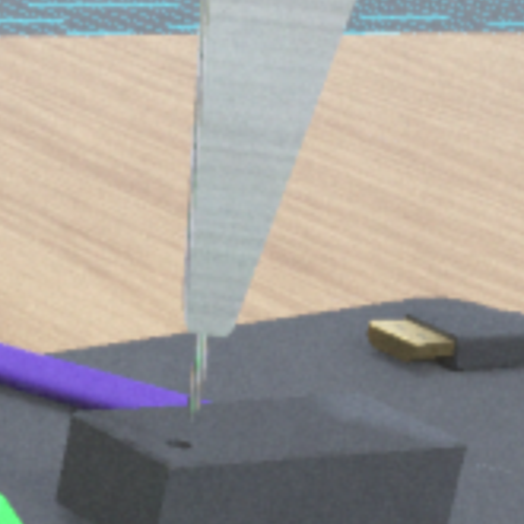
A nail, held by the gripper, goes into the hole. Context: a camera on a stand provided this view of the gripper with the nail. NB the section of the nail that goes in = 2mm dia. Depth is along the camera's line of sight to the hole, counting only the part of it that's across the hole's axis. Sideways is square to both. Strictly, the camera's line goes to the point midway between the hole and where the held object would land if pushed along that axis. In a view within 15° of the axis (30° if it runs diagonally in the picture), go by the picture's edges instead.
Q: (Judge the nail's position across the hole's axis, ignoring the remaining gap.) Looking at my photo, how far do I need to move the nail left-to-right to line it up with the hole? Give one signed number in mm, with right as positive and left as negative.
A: -1 mm
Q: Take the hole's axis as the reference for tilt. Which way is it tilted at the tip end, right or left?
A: right
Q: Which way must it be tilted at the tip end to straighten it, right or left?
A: left
